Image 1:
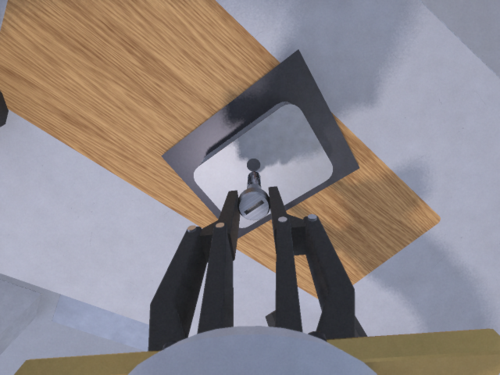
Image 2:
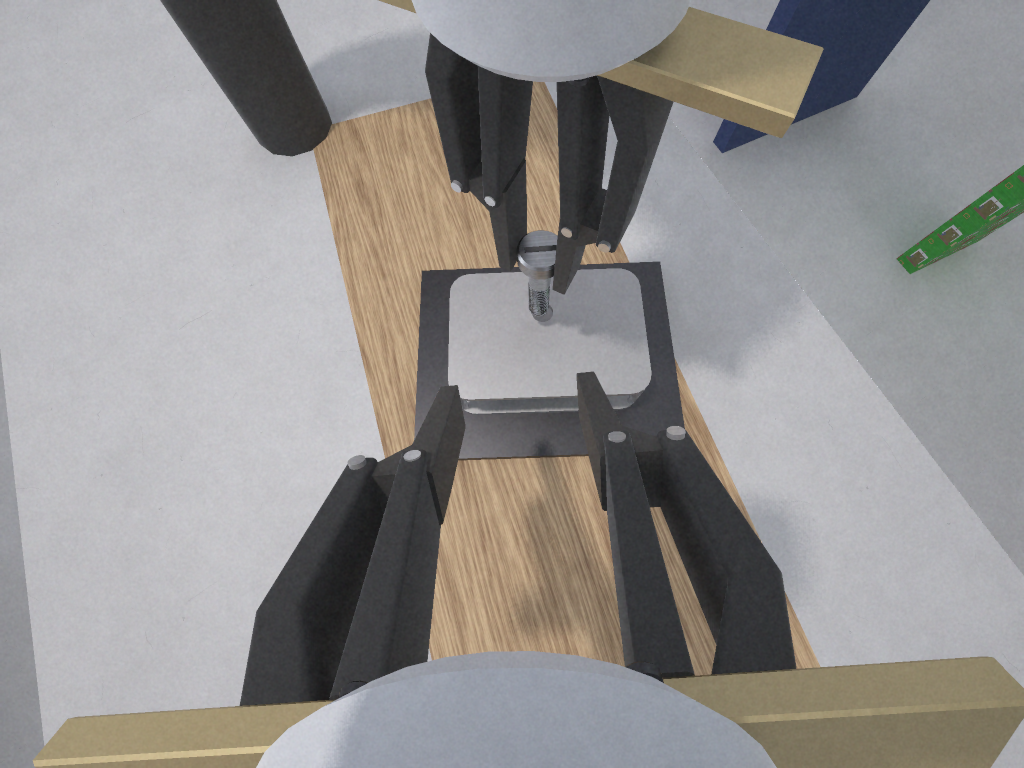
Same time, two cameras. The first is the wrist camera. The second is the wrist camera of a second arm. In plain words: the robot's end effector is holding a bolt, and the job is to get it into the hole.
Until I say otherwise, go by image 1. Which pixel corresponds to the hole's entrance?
(253,165)
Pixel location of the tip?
(254,177)
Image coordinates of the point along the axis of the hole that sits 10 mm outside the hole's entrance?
(253,168)
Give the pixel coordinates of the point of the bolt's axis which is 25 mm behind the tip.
(254,188)
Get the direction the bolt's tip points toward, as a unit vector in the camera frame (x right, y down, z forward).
[0.00, -0.43, 0.90]
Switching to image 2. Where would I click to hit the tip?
(538,307)
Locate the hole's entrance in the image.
(542,312)
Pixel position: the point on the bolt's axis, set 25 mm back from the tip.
(539,285)
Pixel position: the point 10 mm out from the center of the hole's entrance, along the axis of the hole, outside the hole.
(542,304)
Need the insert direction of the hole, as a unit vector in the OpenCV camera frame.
[0.02, 0.30, 0.95]
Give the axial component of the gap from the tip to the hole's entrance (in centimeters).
1.61
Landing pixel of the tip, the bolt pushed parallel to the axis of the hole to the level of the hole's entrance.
(538,320)
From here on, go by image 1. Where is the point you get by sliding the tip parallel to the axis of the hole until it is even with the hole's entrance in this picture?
(254,171)
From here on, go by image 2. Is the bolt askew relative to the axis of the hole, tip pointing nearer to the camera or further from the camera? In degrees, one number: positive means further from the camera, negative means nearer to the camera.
0
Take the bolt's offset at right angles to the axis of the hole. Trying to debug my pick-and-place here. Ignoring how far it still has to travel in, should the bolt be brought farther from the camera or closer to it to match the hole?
Farther
